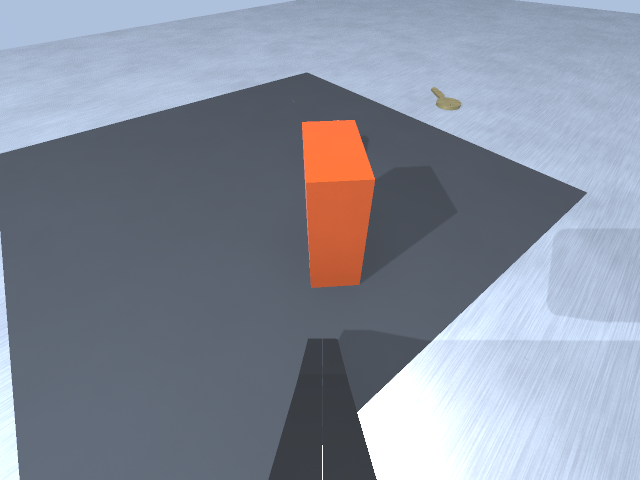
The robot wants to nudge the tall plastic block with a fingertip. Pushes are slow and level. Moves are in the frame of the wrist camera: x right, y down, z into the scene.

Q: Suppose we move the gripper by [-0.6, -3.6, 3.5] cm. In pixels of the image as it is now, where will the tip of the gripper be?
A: [311, 267]

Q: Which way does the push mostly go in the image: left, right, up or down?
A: up

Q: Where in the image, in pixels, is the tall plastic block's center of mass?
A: [331, 207]

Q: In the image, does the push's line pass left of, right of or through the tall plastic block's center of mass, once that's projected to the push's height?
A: Left of it

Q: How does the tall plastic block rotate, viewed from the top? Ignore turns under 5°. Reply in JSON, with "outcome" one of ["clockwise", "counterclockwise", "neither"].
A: {"outcome": "clockwise"}
